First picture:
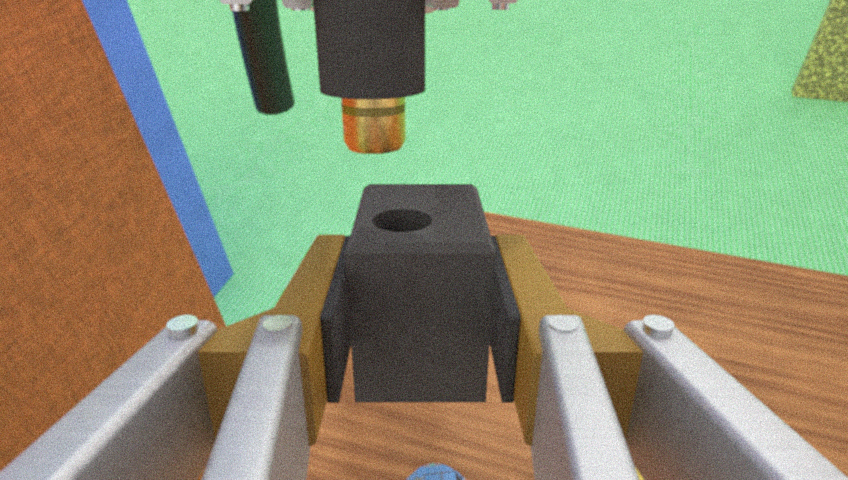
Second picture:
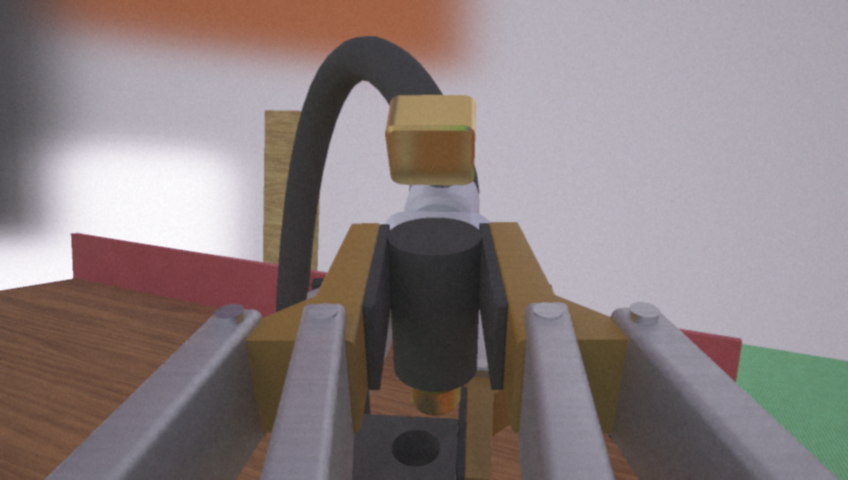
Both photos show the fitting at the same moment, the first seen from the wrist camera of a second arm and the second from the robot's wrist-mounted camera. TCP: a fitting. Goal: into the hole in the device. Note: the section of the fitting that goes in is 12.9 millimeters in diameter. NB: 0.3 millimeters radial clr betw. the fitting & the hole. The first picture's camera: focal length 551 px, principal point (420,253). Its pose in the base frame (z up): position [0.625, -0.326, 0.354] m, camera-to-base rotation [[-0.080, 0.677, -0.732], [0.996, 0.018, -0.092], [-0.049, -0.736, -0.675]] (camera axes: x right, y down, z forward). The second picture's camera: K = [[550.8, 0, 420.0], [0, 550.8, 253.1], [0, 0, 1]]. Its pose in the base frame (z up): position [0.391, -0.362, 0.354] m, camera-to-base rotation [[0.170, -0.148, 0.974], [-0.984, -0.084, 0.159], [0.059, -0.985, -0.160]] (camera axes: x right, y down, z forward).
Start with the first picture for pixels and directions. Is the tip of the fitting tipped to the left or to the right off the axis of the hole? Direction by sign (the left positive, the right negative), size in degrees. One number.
0.0

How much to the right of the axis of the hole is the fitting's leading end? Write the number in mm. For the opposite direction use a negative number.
-5.5

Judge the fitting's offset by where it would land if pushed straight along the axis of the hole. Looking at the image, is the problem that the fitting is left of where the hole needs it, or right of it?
It's left of it.
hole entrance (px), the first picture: (402,219)
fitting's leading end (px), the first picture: (375,146)
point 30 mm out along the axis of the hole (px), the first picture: (400,79)
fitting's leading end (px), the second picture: (435,400)
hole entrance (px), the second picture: (415,447)
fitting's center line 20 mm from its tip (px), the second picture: (435,336)
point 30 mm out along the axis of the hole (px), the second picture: (413,357)
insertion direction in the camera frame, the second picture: [0.02, 0.90, 0.43]
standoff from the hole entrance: 16.5 mm
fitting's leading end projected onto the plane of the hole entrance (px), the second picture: (435,448)
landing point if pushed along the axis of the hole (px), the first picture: (377,220)
